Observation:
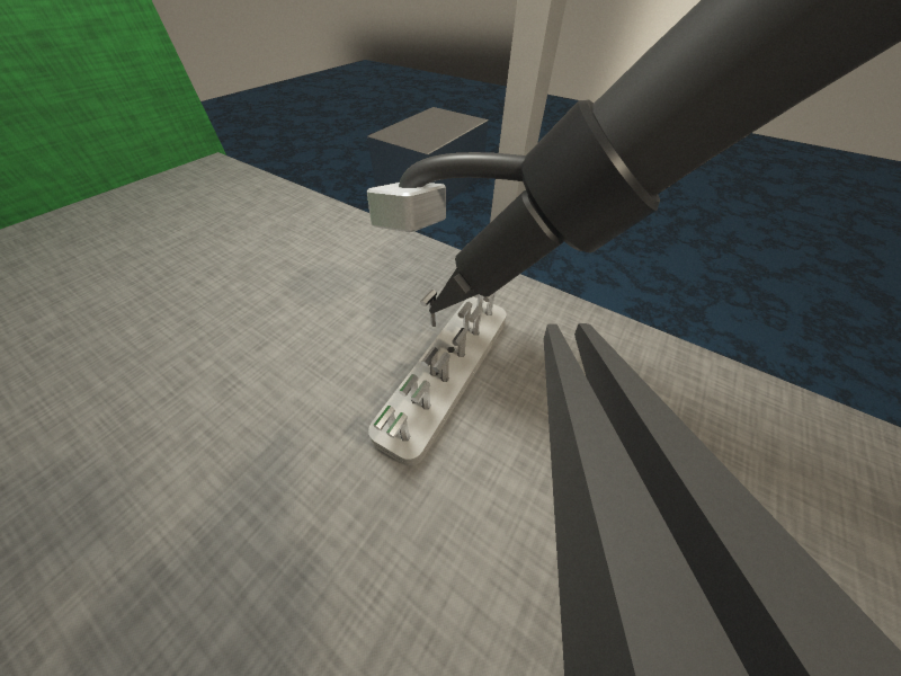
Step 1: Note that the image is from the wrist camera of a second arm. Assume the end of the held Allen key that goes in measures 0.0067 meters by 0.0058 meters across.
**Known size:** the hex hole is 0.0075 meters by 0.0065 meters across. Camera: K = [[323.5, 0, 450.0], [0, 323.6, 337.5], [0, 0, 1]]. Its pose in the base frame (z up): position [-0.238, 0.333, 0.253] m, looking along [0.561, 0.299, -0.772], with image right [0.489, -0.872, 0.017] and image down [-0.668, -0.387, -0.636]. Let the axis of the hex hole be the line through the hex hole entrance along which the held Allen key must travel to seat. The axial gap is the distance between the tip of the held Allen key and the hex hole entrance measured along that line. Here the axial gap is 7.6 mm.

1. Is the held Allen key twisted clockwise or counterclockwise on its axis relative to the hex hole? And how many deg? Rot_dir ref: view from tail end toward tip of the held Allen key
Hard to tell from this view: somewhere between 27 deg clockwise and 19 deg counterclockwise. I'd look again from closer, or from another side.

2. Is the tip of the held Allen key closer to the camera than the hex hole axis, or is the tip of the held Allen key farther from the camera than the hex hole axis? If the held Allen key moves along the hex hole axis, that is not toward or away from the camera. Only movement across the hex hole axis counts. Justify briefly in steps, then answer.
Tip at [434, 324], hex hole at [450, 349]
Gap along the axis ≈ 7.6 mm
Pushed straight in, it lands at [434, 329]
Its miss has a component of 19.6 px farther from the camera
Scale that way ≈ 0.82 px/mm
Offset = 19.6 / 0.82 = 23.9 mm
Final answer: farther

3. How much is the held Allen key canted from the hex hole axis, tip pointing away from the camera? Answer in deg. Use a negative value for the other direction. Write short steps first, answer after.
If it were straight, the held Allen key would be seen about 42° from end-on
It's seen about 43° from end-on
Its tail end leans 43 - 42 = 1° farther from the camera, so its tip points closer to the camera
Final answer: -1

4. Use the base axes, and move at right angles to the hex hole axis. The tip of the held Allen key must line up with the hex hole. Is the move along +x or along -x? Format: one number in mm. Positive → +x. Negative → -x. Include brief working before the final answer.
Move right ≈ 15.5 mm, along [0.50, -0.86, 0.00]
Move farther from the camera ≈ -23.9 mm, along [0.86, 0.50, 0.00]
x: 15.5 × 0.5 + -23.9 × 0.86 = -12.8 mm
Final answer: -12.8

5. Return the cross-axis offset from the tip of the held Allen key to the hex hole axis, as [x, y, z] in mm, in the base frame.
[-12.9, -25.4, 0.0]

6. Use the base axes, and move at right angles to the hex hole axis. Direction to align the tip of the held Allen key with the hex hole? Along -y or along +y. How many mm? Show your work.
Move right ≈ 15.5 mm, along [0.50, -0.86, 0.00]
Move farther from the camera ≈ -23.9 mm, along [0.86, 0.50, 0.00]
y: 15.5 × -0.86 + -23.9 × 0.5 = -25.3 mm
Final answer: -y, 25.3 mm

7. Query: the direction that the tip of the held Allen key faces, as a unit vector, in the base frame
[0.00, -0.04, -1.00]

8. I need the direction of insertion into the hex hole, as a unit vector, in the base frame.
[0.00, 0.00, -1.00]
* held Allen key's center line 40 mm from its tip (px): [431, 292]
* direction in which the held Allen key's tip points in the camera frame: [0.02, 0.65, 0.76]
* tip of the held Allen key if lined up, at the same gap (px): [451, 344]
